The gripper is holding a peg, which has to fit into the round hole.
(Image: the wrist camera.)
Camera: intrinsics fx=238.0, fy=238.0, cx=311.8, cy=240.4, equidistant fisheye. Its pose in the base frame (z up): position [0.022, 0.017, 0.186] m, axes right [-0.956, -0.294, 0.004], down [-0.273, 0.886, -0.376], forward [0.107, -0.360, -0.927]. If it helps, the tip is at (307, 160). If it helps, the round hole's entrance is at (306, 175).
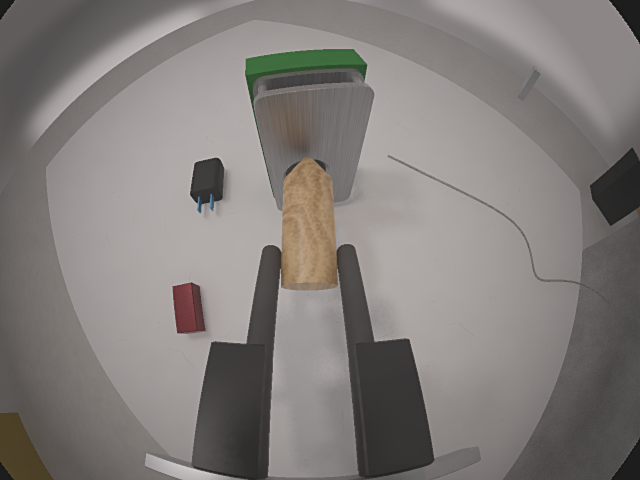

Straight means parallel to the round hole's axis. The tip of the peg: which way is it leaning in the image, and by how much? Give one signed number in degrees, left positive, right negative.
-10.7°
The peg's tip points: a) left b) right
b
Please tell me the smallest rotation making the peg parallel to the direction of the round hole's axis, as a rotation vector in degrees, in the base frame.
[3, 1, 10]
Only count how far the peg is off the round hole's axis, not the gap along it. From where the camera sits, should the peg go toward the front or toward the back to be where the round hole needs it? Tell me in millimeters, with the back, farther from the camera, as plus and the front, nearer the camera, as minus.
+19 mm
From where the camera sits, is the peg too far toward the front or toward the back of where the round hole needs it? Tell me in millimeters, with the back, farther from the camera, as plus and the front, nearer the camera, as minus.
-19 mm
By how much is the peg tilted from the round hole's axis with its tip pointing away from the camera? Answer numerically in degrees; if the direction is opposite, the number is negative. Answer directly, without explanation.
-1.5
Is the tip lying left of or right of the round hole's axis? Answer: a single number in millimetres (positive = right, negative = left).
3
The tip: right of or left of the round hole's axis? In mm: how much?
right, 3 mm
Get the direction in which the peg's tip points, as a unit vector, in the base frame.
[0.31, -0.95, 0.05]
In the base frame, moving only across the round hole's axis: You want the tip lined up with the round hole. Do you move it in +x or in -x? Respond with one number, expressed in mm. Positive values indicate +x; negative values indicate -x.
0
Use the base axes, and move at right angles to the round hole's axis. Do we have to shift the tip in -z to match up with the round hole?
yes
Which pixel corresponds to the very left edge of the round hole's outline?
(286, 180)
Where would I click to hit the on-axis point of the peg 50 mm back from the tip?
(308, 236)
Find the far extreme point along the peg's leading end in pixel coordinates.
(308, 163)
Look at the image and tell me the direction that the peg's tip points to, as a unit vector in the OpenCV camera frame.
[-0.02, -0.94, 0.33]
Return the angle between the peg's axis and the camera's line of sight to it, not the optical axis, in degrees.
51.5°
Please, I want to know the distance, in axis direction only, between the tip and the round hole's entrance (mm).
4 mm
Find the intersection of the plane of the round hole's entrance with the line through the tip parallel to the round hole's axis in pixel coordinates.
(306, 156)
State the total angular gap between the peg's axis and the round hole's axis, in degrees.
10.8°
